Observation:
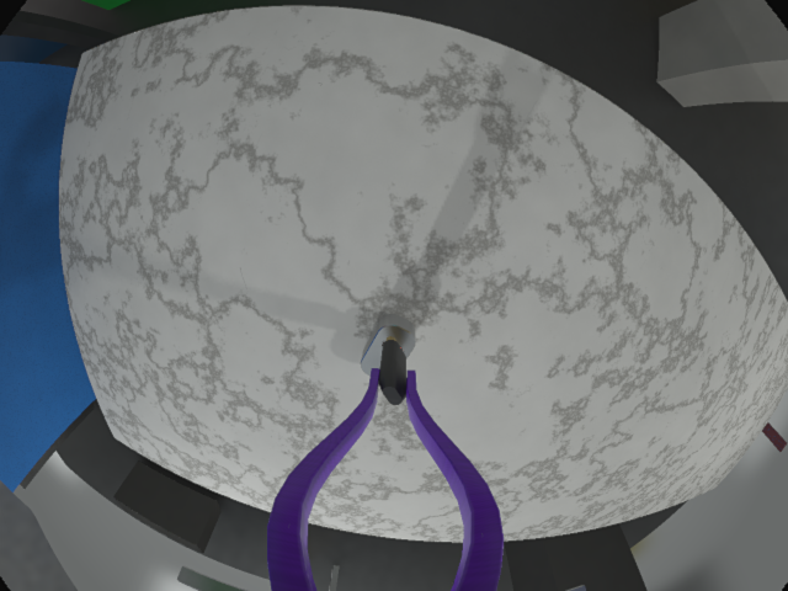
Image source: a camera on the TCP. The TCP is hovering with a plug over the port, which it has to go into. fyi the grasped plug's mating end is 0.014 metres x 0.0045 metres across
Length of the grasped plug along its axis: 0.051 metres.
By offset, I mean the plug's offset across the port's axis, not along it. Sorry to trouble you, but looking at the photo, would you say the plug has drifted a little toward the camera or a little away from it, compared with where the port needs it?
toward
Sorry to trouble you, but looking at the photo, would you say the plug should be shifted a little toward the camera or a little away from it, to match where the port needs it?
away
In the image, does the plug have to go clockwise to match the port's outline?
No.
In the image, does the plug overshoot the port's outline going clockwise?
Yes.
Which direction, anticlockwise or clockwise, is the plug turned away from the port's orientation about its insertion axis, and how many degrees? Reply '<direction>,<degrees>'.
clockwise,33.9
